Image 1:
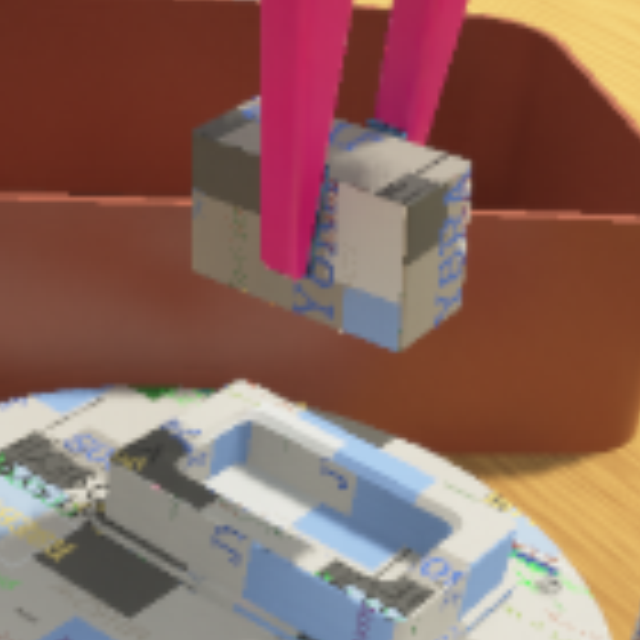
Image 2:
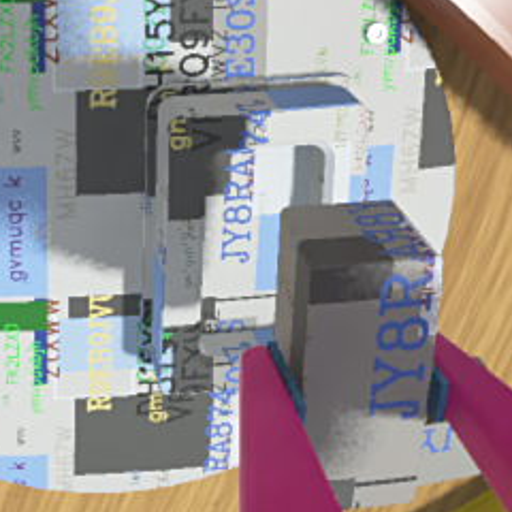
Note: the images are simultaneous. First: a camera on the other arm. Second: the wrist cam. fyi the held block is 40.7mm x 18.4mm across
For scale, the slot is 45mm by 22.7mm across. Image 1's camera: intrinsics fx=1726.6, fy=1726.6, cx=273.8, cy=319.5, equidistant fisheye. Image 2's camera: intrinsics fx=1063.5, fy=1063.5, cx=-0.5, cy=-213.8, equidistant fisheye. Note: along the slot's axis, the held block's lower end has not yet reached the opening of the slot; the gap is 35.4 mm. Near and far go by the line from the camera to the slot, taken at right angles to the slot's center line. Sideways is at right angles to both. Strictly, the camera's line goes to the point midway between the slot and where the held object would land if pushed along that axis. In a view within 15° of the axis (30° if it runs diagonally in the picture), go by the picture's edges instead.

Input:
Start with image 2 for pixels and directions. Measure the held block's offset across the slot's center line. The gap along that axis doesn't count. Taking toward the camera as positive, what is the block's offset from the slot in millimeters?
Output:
4.1 mm

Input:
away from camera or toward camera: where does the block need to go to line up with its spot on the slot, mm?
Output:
away from camera, 4.1 mm

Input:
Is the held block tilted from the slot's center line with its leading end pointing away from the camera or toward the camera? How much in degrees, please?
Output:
away, 6.4°

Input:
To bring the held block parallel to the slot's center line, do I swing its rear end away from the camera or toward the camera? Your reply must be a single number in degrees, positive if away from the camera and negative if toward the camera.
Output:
+6.4

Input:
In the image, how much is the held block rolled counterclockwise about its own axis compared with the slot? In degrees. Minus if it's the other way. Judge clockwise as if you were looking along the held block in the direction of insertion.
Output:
0.0

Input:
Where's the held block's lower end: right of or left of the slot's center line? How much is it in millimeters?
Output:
right, 4.8 mm

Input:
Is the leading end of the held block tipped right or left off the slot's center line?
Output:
right
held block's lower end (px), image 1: (325,288)
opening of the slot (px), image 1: (314,490)
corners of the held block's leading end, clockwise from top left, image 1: (189,271), (259,230), (463,306), (399,354)
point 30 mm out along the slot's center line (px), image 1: (341,336)
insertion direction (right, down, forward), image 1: [-0.13, 0.86, 0.49]
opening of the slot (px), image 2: (263,258)
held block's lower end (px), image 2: (330,320)
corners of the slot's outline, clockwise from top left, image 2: (209,154), (328,145), (311,350), (199,362)
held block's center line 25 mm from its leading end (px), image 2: (366,393)
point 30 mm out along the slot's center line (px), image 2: (304,336)
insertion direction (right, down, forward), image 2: [0.00, -0.02, 1.00]
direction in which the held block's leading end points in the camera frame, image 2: [0.09, 0.06, 0.99]
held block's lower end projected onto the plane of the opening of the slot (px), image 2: (277,230)
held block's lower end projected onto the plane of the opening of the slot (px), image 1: (294,469)

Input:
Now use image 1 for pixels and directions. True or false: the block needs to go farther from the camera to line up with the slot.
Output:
False
